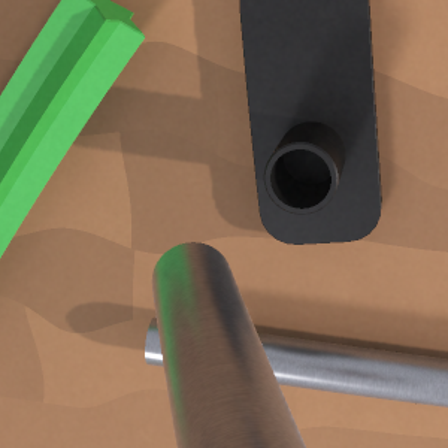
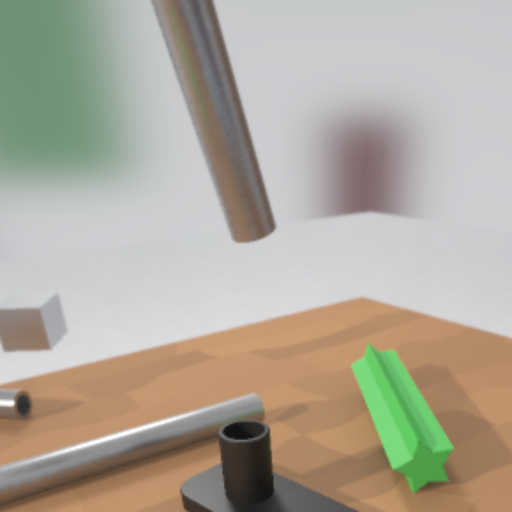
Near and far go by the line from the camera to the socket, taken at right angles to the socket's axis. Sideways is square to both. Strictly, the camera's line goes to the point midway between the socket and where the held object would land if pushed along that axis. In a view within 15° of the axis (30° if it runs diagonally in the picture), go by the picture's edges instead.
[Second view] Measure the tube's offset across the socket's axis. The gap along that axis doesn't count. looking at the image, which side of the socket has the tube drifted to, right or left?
right
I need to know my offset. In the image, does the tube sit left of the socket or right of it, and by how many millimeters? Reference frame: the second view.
Right of it, 7 mm
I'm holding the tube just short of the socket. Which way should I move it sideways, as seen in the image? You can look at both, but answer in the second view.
Left.
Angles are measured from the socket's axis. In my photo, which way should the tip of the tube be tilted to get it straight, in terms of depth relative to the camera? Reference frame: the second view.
Toward the camera
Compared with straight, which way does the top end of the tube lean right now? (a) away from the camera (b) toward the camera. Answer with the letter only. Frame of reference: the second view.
b
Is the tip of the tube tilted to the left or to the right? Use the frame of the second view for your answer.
The tip is tilted to the right.
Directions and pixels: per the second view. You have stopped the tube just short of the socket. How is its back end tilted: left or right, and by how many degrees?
Left, 14°
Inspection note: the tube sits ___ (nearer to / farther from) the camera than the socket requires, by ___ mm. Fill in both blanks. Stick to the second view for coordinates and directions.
Farther from, 7 mm
